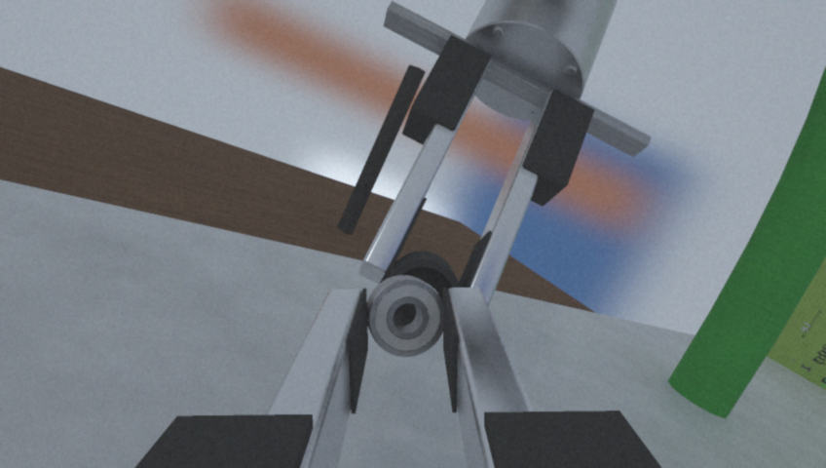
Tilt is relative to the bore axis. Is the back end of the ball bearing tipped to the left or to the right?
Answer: right
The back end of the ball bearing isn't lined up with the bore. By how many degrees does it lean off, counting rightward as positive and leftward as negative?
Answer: +10°
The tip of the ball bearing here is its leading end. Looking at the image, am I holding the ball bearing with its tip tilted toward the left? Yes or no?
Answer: Yes
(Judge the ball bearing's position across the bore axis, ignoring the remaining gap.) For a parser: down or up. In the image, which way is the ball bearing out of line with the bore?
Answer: up
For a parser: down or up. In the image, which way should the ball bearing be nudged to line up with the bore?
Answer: down
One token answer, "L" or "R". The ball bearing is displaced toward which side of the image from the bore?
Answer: L
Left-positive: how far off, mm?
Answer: 6 mm
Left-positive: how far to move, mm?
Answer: -6 mm
